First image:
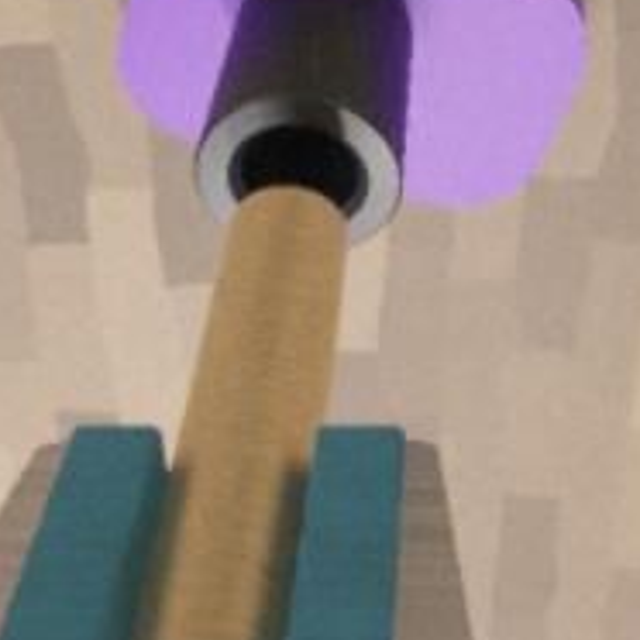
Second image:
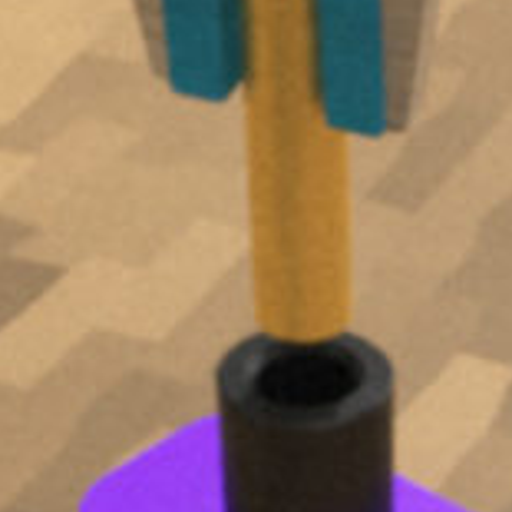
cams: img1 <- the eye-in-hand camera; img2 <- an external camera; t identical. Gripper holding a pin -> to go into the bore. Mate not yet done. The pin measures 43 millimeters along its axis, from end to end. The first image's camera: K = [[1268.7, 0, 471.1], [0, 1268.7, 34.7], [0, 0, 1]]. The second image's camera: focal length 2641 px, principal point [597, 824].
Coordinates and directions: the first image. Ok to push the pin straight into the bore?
Yes. It's lined up and straight, so push it straight in.
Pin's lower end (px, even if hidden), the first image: [289, 229]
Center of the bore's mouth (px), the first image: [298, 180]
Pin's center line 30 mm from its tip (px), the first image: [236, 527]
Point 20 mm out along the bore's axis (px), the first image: [268, 342]
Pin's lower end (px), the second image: [303, 318]
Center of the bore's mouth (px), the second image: [305, 372]
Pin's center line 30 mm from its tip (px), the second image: [294, 52]
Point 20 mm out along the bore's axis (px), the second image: [300, 205]
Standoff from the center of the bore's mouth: 6.7 mm
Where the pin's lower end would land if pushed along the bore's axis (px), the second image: [305, 372]
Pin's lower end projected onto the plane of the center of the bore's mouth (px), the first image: [298, 180]
